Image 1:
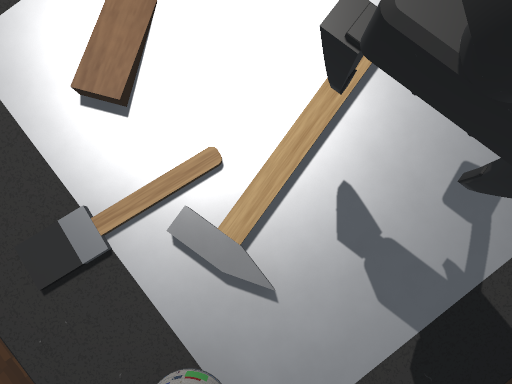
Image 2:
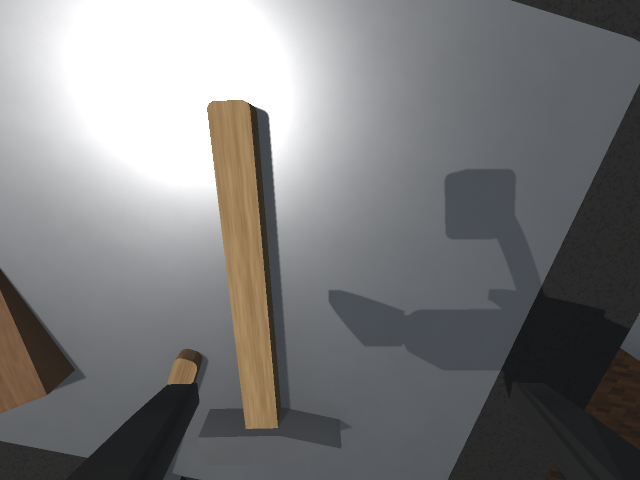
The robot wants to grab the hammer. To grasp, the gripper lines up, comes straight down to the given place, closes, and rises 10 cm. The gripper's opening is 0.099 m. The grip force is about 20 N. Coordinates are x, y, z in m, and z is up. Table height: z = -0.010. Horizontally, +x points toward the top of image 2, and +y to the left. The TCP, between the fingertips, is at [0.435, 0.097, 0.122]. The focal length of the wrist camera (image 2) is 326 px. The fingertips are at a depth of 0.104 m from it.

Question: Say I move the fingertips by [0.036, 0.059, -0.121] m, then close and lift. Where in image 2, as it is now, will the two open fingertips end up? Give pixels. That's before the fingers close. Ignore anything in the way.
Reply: [170, 208] and [323, 207]

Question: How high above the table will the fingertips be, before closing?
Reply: 0.011 m

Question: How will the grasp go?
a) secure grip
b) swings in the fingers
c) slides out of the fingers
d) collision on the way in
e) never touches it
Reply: b
